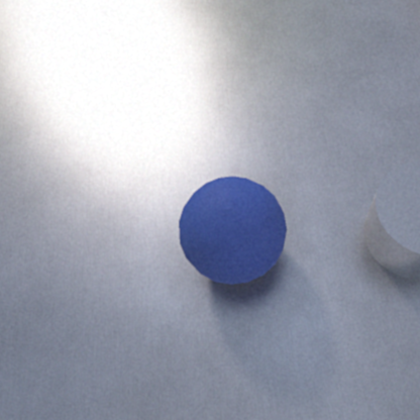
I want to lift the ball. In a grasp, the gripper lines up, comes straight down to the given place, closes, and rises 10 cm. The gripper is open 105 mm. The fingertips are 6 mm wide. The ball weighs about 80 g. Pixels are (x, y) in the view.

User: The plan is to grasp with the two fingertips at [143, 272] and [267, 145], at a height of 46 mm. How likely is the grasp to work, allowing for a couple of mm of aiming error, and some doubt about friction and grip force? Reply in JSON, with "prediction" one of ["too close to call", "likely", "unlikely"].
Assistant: {"prediction": "unlikely"}
